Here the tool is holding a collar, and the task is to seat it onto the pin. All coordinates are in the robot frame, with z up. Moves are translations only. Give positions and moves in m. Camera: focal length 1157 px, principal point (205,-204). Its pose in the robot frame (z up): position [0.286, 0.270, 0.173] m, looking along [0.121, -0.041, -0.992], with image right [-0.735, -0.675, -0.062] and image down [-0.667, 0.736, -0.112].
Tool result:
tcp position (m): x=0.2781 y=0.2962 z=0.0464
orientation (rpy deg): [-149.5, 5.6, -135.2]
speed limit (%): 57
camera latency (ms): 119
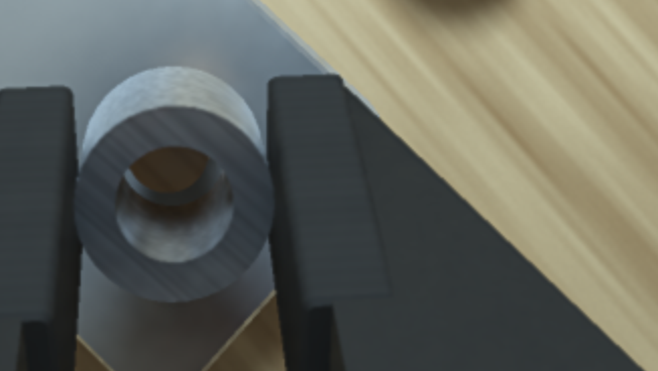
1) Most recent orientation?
[-149.5, 5.6, -135.2]

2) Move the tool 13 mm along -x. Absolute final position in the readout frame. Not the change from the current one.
x=0.2651 y=0.2962 z=0.0464
